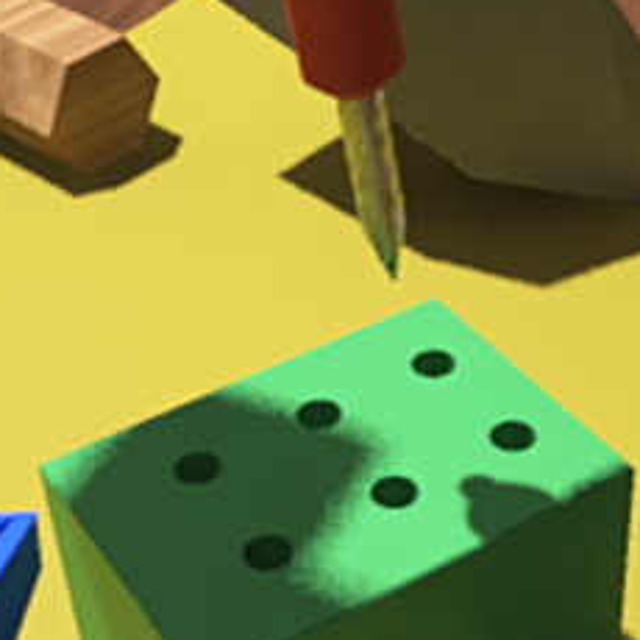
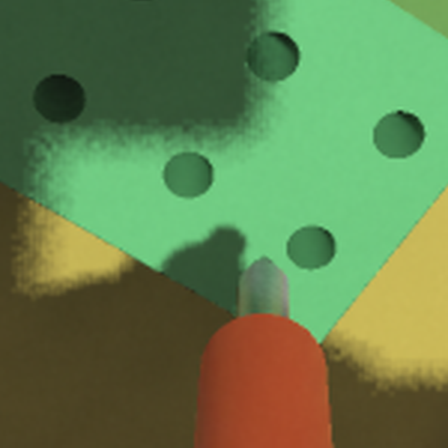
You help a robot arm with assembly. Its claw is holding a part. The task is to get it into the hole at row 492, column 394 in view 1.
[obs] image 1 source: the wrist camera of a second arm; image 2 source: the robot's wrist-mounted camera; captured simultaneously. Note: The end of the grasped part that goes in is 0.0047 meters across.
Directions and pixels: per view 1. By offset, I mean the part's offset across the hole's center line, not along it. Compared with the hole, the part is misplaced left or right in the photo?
Right
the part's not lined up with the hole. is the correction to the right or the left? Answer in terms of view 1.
to the left
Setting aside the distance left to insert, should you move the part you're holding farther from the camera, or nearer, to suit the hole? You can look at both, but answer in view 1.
Nearer
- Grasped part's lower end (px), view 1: (394,279)
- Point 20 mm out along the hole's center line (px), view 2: (186,263)
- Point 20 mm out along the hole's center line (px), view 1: (388,351)
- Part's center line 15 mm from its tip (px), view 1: (370,156)
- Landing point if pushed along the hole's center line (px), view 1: (400,445)
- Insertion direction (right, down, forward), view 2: [0.01, -0.51, 0.86]
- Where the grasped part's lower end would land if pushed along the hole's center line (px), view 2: (257,154)
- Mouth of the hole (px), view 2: (188,175)
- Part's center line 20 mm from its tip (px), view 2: (263,345)
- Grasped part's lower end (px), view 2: (263,258)
